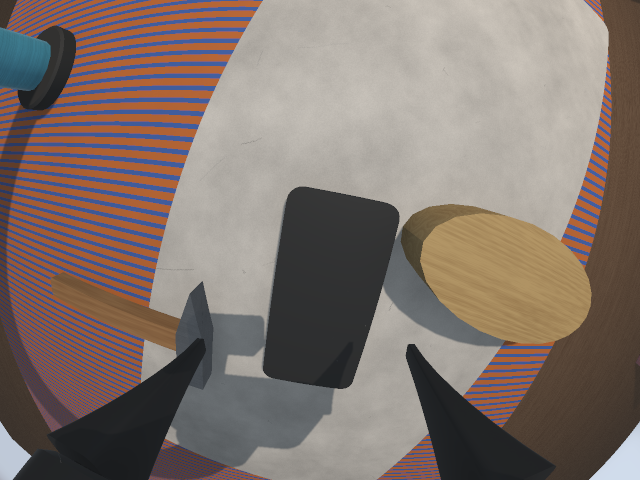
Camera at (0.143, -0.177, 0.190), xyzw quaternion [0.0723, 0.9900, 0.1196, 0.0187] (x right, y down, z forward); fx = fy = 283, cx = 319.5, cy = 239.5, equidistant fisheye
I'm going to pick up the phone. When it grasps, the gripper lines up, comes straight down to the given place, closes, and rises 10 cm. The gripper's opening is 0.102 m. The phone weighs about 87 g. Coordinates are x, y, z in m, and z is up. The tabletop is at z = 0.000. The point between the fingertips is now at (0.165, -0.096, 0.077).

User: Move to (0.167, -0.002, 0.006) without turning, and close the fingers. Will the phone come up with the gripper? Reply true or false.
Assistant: false

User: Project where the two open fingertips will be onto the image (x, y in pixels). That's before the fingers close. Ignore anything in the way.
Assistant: (267, 386) and (384, 387)

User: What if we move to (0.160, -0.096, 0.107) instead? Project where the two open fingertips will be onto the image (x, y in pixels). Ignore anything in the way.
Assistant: (191, 382) and (435, 388)

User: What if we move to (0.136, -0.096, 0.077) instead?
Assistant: (257, 342) and (459, 338)

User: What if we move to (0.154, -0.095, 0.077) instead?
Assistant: (225, 346) and (427, 348)

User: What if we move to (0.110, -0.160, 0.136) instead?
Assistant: (246, 232) and (608, 237)
